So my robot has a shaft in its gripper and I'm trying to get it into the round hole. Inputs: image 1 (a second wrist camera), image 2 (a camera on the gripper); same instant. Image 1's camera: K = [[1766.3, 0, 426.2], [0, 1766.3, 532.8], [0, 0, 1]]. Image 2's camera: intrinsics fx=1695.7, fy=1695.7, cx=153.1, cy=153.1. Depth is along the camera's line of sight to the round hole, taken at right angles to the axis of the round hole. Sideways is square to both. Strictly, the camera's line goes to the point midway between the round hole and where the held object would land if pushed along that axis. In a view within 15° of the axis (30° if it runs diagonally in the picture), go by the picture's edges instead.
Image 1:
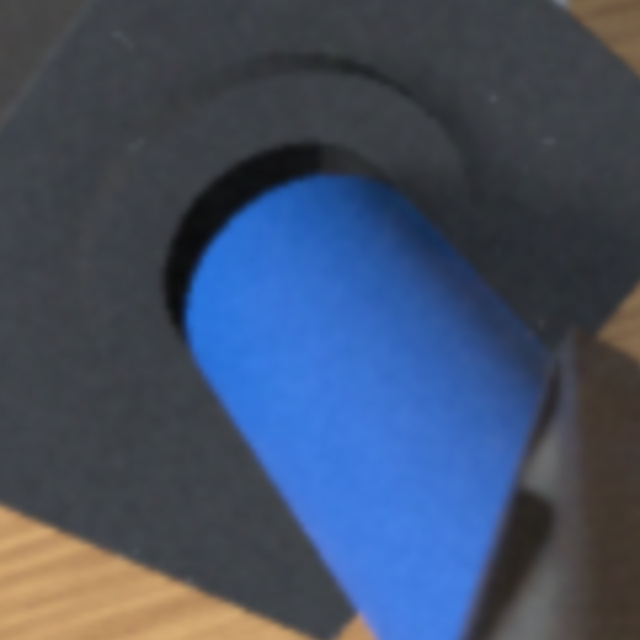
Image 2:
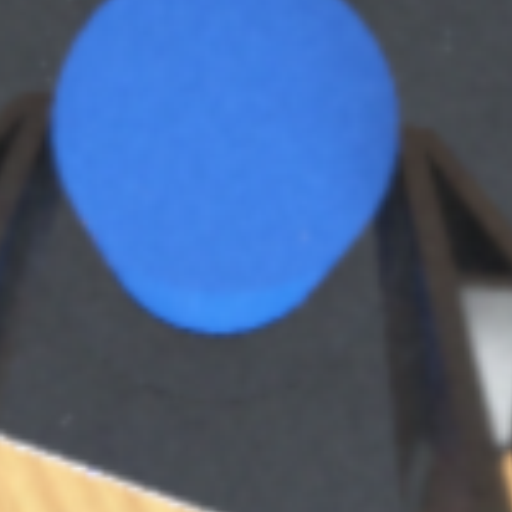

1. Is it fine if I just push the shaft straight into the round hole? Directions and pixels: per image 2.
Yes. It's lined up and straight, so push it straight in.
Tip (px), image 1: [315, 298]
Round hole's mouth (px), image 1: [289, 264]
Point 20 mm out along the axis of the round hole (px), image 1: [377, 379]
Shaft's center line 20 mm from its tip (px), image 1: [408, 419]
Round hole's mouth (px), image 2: [217, 218]
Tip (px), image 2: [218, 211]
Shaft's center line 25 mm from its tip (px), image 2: [221, 175]
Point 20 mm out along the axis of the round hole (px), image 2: [220, 193]
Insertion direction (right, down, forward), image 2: [0.03, 0.15, 0.99]
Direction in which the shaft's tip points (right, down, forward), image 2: [0.03, 0.15, 0.99]
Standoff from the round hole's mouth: 0.0063 m
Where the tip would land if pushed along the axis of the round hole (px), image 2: [218, 218]
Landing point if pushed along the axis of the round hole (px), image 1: [289, 264]
